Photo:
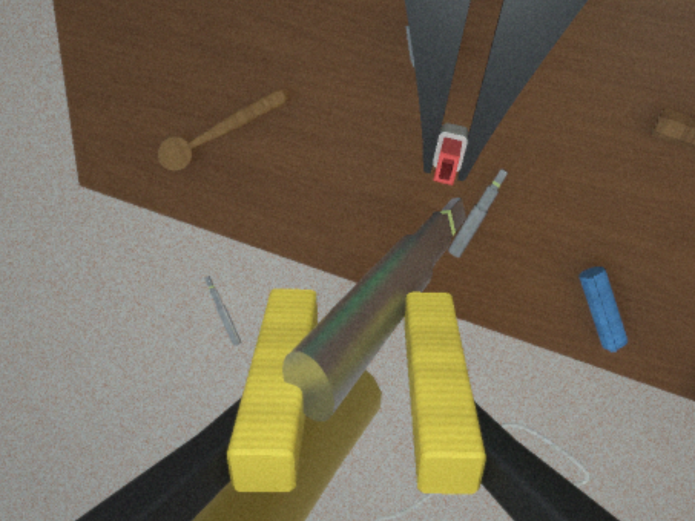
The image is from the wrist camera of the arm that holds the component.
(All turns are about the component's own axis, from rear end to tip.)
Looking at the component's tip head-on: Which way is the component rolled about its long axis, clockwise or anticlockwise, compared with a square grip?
Clockwise
